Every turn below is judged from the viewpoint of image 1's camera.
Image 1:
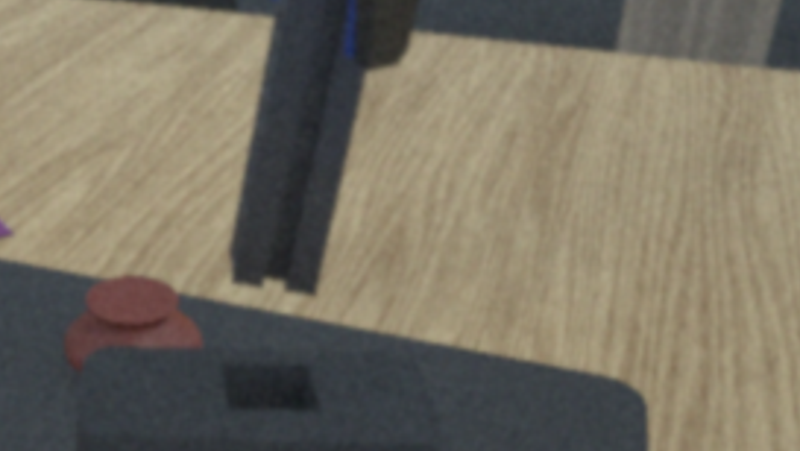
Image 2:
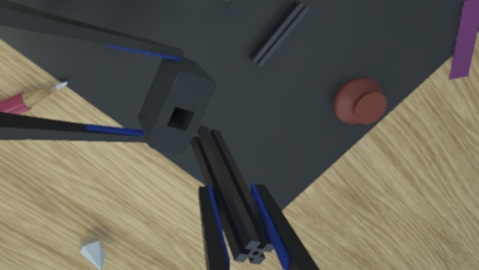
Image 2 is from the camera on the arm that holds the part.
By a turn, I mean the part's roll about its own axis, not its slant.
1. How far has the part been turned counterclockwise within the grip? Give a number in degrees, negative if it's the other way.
-27
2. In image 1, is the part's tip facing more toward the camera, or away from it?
away
